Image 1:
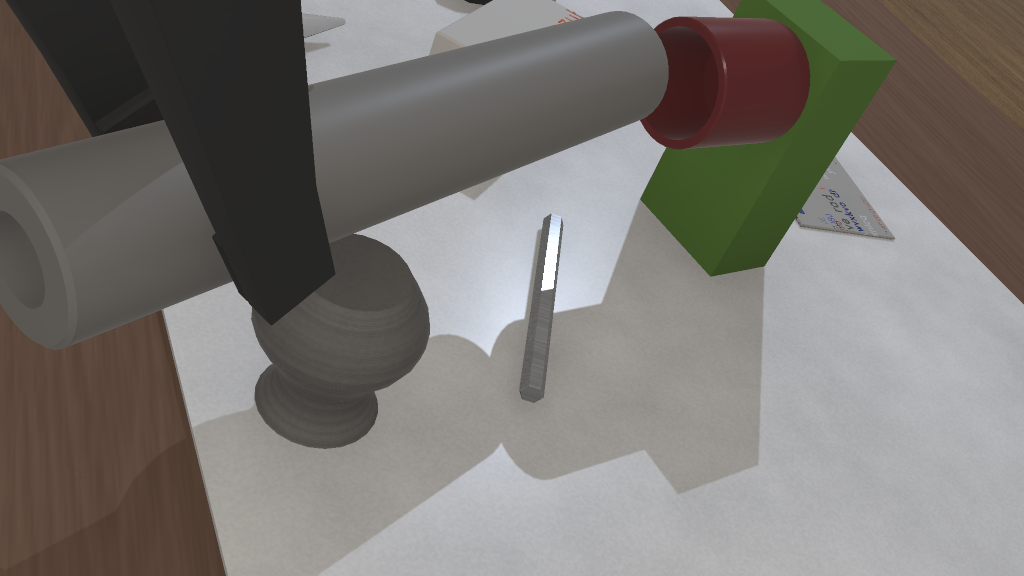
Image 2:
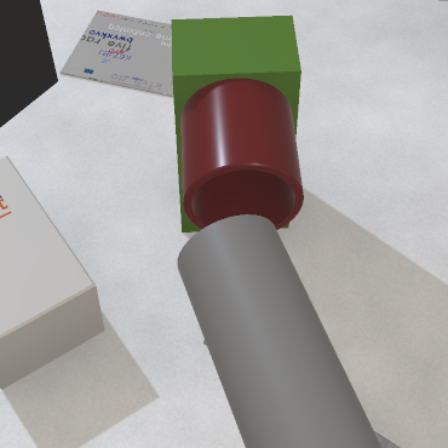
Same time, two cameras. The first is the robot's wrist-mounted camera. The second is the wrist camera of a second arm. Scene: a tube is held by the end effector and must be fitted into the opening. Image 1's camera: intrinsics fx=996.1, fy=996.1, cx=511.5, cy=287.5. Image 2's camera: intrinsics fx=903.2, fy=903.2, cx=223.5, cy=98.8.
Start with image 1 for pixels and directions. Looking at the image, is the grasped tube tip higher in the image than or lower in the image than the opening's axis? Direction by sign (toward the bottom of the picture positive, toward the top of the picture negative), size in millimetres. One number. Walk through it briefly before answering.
Tip at (620, 67), opening at (676, 83)
Gap along the axis ≈ 14.5 mm
Pushed straight in, it lands at (666, 67)
Its miss has a component of 16.9 px toward the top of the picture
Scale that way ≈ 4.41 px/mm
Offset = 16.9 / 4.41 = 3.8 mm
Answer: -3.8
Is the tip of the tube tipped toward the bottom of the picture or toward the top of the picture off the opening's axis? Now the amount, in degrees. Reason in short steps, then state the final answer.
Tip at (620, 67)
50 mm back along its center line: (474, 114)
If it were straight, that would be at (430, 70)
The difference has a component of 44.1 px toward the bottom of the picture
At about 5.32 px/mm, that's 44.1 / 5.32 = 8.3 mm
Its tail end leans asin(8.3 / 50) = 10° that way, so its tip points toward the top of the picture
Answer: 10° up
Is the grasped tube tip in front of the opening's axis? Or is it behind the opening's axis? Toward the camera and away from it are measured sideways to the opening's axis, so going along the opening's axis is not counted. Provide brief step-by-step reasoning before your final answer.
Image 1: tip at (620, 67), opening at (676, 83)
Image 2: tip at (227, 249), opening at (243, 203)
Let g be the gap along the axis, d the offset away from image 1's camera, and s the offset downward in image 1
s ≈ -3.8 mm
In image 1 it looks 12.4 mm out along the axis: 0.7 g + 0.72 d + 0.01 s = 12.4
In image 2 it looks -4.7 mm across the axis (right is positive): -0.86 d + 0.51 s = -4.7
Solving: g = 14.5 mm, d = 3.2 mm
Answer: Behind
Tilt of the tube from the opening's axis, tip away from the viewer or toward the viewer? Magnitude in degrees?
14° away
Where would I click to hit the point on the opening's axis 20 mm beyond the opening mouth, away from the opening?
(611, 85)
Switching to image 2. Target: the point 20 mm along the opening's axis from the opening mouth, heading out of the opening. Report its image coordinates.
(249, 271)
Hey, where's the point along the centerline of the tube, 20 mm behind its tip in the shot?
(258, 320)
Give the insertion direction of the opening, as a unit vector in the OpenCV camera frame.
[-0.05, -0.71, 0.70]
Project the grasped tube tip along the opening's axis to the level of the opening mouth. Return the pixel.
(224, 200)
